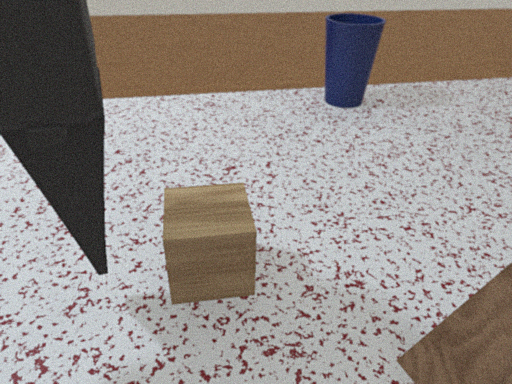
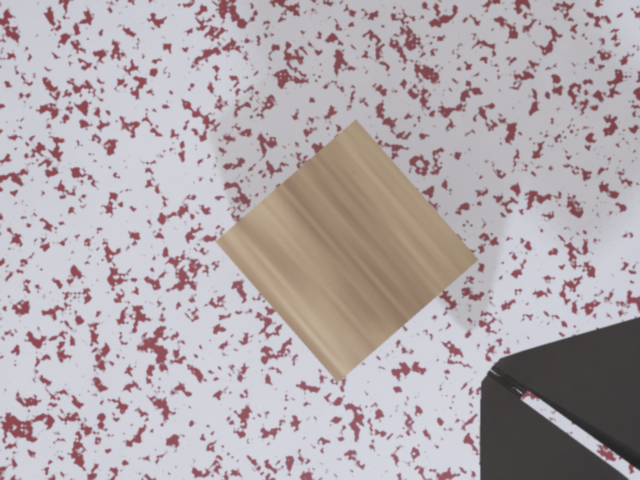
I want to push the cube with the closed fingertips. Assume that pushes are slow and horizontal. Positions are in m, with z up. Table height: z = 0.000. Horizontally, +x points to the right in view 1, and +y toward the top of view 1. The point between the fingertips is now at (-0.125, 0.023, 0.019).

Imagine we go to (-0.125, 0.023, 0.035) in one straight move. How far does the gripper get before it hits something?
All the way
